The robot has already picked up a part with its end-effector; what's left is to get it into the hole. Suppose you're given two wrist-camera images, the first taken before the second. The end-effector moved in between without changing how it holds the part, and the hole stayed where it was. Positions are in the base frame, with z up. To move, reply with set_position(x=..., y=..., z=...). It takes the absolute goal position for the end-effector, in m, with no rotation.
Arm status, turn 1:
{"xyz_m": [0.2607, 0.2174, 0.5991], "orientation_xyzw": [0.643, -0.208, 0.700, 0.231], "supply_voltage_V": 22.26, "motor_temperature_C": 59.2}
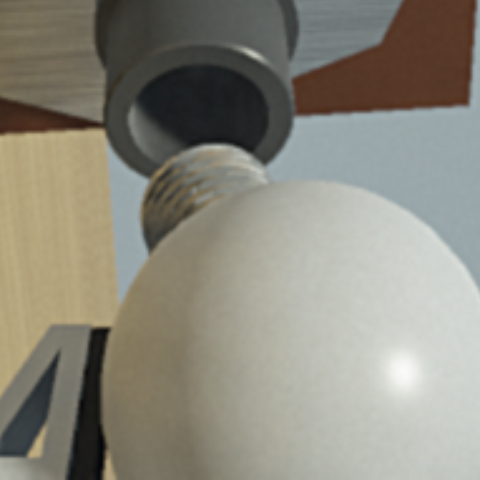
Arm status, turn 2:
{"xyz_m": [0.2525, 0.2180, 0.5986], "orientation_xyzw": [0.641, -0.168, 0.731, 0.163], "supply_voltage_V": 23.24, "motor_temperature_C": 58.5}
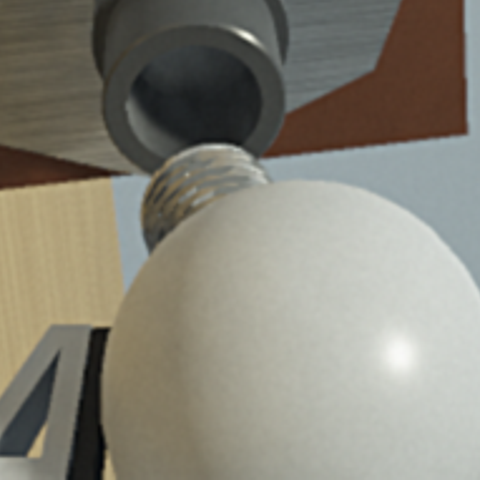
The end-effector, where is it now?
[0.2525, 0.2180, 0.5986]
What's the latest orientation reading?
[0.641, -0.168, 0.731, 0.163]
